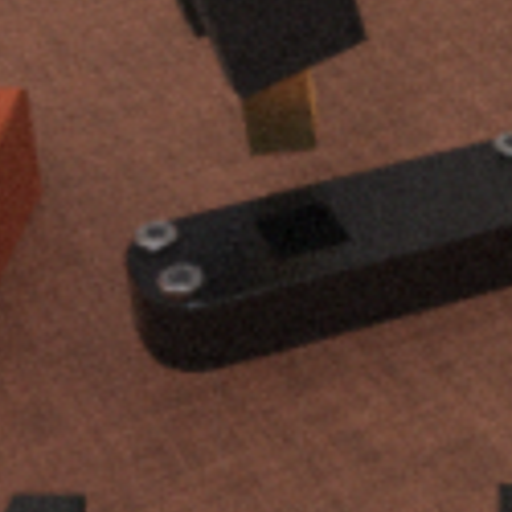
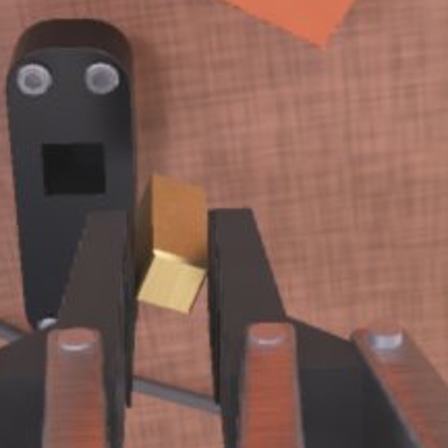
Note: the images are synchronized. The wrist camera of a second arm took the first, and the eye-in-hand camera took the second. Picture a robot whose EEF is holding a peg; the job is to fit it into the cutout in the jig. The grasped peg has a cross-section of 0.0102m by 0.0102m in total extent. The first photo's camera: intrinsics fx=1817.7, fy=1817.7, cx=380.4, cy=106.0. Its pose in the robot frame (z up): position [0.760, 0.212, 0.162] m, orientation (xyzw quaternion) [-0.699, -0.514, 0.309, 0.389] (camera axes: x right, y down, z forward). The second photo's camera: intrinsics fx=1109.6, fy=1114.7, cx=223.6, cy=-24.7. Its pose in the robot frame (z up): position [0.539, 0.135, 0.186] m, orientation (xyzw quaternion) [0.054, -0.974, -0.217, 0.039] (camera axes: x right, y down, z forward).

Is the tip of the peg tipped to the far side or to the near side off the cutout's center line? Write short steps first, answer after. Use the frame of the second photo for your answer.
If it were straight, the peg would be seen about 37° from end-on
It's seen about 32° from end-on
Its back end leans 37 - 32 = 5° to the near side, so its tip points to the far side
Final answer: far side
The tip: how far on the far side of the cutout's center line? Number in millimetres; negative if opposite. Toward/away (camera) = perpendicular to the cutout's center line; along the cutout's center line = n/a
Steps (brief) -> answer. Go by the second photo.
The second photo: tip at (168, 201), cutout at (74, 169)
The first photo: tip at (285, 138), cutout at (301, 230)
Let g be the gap along the axis, d the offset away from the second photo's camera, and s the offset to the right in the second photo
s ≈ 17.9 mm
In the second photo it looks 4.1 mm out along the axis: 0.58 g + 0.81 d - 0.06 s = 4.1
In the first photo it looks 14.3 mm out along the axis: 0.83 g + 0.14 d + 0.54 s = 14.3
Solving: g = 5.1 mm, d = 2.7 mm
Final answer: +2.7
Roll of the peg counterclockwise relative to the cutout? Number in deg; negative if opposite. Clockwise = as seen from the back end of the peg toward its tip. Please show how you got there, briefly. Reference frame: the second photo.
Across its tip, its midline runs from (145, 194) to (190, 208)
Matched to the cutout, that would run from (144, 202) to (192, 200)
So it's rolled about 21° clockwise
Final answer: -21
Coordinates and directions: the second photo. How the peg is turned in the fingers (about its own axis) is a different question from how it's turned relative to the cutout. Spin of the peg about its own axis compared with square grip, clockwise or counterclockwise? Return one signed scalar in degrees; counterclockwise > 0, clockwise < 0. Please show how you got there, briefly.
Across its tip, its midline runs from (145, 194) to (190, 208)
Square in the fingers, that would run from (144, 202) to (192, 200)
So it's rolled about 21° clockwise
Final answer: -21
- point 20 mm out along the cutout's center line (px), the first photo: (294, 112)
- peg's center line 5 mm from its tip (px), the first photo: (280, 110)
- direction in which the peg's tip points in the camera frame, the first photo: [0.11, 0.85, 0.52]
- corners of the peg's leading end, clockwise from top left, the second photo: (154, 174), (199, 188), (182, 227), (137, 214)
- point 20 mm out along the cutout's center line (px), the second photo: (65, 237)
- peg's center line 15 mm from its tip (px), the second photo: (170, 248)
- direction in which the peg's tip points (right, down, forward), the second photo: [-0.07, -0.35, 0.93]
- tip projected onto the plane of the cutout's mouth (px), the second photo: (168, 185)
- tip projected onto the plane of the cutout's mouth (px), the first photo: (286, 165)
